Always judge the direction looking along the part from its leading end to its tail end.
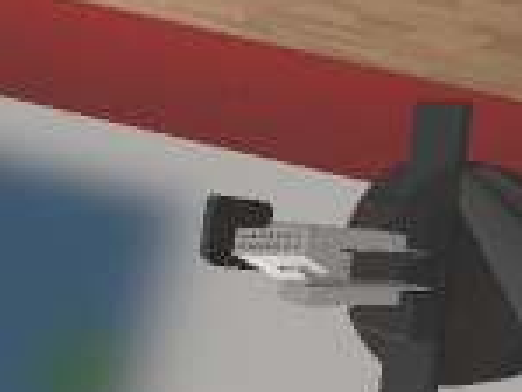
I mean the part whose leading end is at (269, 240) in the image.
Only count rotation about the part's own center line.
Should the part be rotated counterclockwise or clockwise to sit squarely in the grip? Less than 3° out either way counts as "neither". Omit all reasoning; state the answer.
Clockwise
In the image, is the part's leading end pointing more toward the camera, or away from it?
Toward
